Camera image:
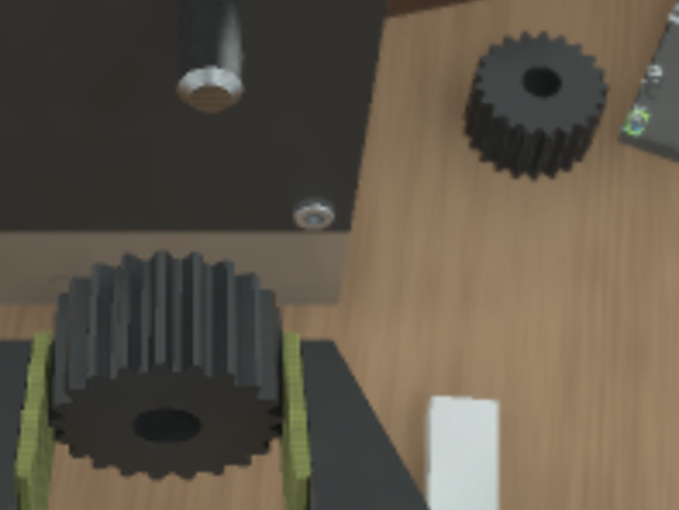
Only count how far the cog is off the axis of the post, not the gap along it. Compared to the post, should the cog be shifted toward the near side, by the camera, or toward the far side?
Toward the near side, 10.8 mm.
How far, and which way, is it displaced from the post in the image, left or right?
4.1 mm left
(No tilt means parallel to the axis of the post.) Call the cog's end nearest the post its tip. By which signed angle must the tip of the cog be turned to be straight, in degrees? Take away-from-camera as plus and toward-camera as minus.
-2.3°
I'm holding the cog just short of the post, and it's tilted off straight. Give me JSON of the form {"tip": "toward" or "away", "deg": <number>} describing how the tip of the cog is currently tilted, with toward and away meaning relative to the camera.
{"tip": "away", "deg": 2.3}
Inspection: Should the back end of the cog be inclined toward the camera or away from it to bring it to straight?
The back end should be inclined 2.3° away from the camera.
